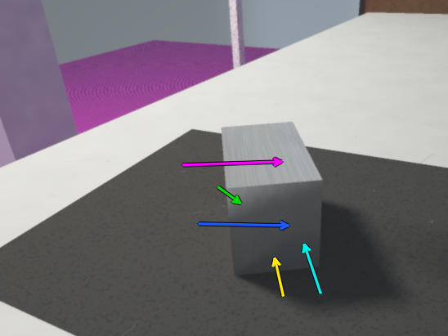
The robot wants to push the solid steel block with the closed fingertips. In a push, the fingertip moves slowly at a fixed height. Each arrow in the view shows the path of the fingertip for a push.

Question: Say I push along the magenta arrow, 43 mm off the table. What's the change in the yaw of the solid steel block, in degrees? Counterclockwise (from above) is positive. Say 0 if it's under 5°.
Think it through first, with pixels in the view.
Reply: The push goes from (183, 165) to (281, 161).
In the view, it goes mostly right.
The center of mass is at (266, 191). Projected to the push's height, it's at (265, 185).
The push's line passes above the center of mass.
Pushing right, above the center of mass, turns it clockwise.
Answer: -45
